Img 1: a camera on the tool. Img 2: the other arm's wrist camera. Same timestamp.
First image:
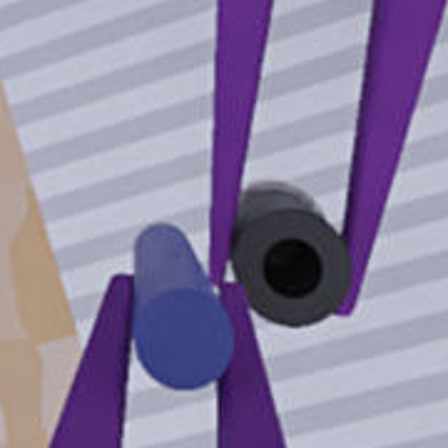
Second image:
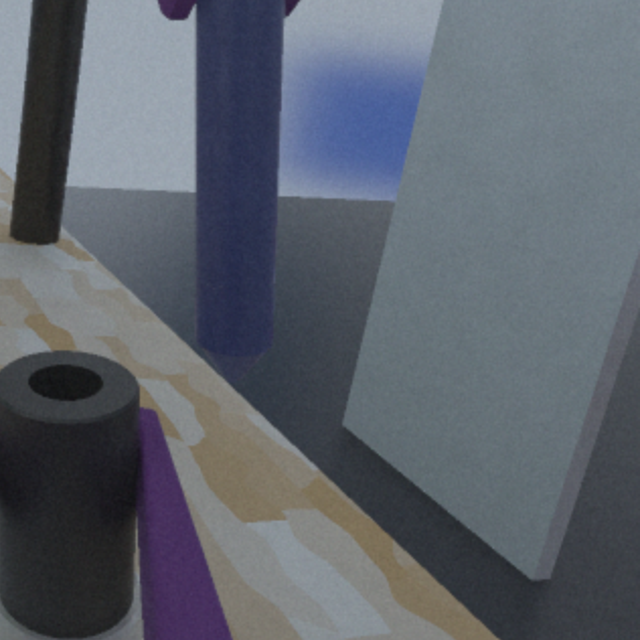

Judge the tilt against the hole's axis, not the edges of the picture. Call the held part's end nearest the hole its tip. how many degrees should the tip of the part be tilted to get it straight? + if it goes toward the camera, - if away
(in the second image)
+3°

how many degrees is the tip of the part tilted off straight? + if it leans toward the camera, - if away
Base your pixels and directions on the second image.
-3°

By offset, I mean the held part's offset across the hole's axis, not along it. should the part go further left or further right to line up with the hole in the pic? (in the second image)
further left

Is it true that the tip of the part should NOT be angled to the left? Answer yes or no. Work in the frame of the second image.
no
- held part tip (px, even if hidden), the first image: [161, 248]
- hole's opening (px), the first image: [292, 268]
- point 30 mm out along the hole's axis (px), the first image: [316, 308]
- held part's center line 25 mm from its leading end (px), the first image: [166, 270]
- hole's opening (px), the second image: [65, 381]
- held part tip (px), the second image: [232, 377]
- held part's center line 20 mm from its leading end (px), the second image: [235, 238]
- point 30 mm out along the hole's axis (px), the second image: [65, 166]
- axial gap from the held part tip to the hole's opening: 0.7 mm
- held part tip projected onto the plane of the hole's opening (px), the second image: [232, 382]
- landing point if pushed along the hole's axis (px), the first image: [161, 247]

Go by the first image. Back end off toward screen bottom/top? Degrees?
Toward screen top, 2°

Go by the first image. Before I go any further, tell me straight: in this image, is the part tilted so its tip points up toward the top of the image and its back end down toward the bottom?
No
